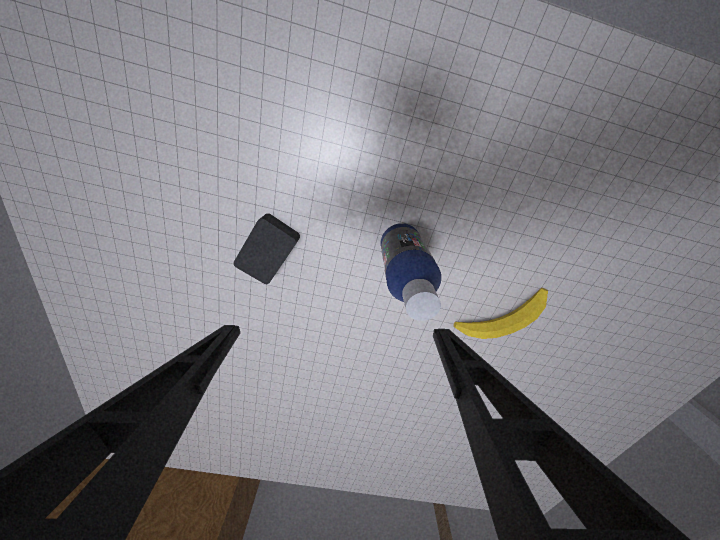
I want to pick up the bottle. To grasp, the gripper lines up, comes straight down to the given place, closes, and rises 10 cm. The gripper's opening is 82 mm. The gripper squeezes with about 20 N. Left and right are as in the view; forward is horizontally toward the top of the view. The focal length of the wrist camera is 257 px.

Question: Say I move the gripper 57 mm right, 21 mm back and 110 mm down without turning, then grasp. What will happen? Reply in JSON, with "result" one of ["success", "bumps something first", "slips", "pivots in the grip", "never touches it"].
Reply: {"result": "never touches it"}
